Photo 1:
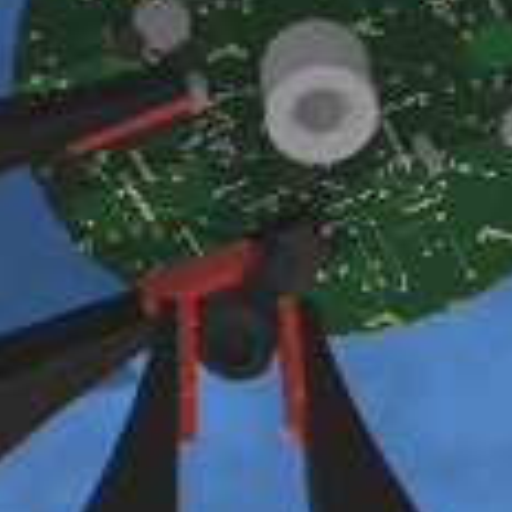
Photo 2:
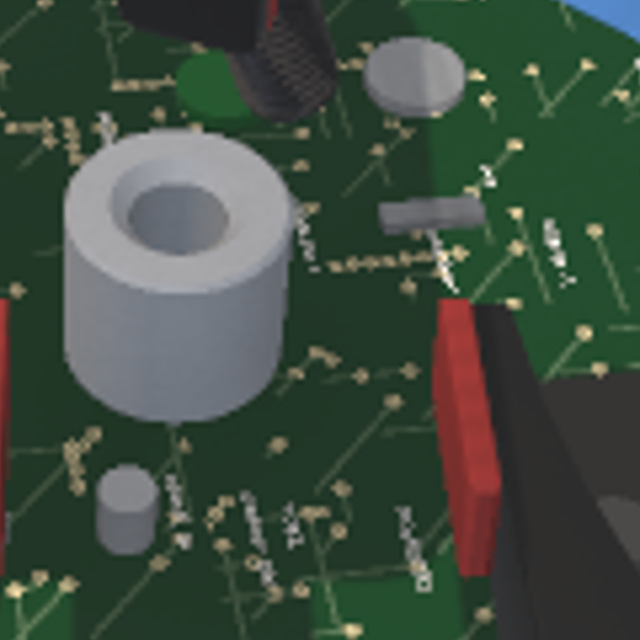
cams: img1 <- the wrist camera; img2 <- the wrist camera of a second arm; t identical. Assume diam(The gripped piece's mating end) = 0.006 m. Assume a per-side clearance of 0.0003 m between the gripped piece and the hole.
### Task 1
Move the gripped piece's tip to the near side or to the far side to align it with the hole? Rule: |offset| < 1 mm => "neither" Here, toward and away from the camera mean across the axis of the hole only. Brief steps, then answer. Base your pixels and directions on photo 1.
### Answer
Photo 1: leading end at (275, 258), hole at (322, 117)
Photo 2: leading end at (290, 81), hole at (179, 205)
Let g be the gap along the axis, d the offset away from photo 1's camera, and s the offset to the right in photo 1
s ≈ -8.1 mm
In photo 1 it looks 16.0 mm out along the axis: 0.53 g + 0.85 d + 0.04 s = 16.0
In photo 2 it looks 7.3 mm out along the axis: 0.7 g - 0.09 d + 0.71 s = 7.3
Solving: g = 19.5 mm, d = 7.0 mm
Final answer: Near side
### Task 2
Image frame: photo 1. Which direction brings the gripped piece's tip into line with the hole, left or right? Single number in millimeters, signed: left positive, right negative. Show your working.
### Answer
Leading end at (275, 258), hole at (322, 117)
Gap along the axis ≈ 19.6 mm
Pushed straight in, it lands at (267, 170)
Its miss has a component of 61.3 px left
Scale that way ≈ 7.57 px/mm
Offset = 61.3 / 7.57 = 8.1 mm
Final answer: -8.1
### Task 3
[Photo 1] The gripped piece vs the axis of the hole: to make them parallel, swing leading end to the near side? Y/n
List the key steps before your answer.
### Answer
Leading end at (275, 258)
20 mm back along its center line: (237, 335)
If it were straight, that would be at (285, 365)
The difference has a component of 29.7 px to the near side
At about 6.79 px/mm, that's 29.7 / 6.79 = 4.4 mm
Its back end leans asin(4.4 / 20) = 13° that way, so its leading end points to the far side
Final answer: Yes
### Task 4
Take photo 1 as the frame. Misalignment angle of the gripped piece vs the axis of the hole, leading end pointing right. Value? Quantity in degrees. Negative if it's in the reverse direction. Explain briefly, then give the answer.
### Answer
Leading end at (275, 258)
20 mm back along its center line: (237, 335)
If it were straight, that would be at (285, 365)
The difference has a component of 43.3 px left
At about 8.98 px/mm, that's 43.3 / 8.98 = 4.8 mm
Its back end leans asin(4.8 / 20) = 14° that way, so its leading end points right
Final answer: 14
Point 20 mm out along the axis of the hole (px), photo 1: (336, 205)
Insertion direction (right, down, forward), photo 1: [0.00, -0.61, 0.79]
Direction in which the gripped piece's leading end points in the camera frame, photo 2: [0.24, 0.50, 0.83]
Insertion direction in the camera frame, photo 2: [-0.01, 0.68, 0.73]
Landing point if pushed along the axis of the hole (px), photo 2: (269, 312)
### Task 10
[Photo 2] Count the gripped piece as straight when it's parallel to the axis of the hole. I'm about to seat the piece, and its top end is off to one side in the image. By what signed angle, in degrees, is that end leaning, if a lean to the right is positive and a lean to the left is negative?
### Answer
-14°
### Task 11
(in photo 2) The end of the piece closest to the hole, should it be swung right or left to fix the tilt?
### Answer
It should be swung left.
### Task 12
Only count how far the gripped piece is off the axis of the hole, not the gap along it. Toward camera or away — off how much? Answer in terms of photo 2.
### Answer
8.8 mm toward the camera.
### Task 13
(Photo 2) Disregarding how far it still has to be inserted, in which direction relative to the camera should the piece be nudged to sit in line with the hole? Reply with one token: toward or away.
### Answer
away
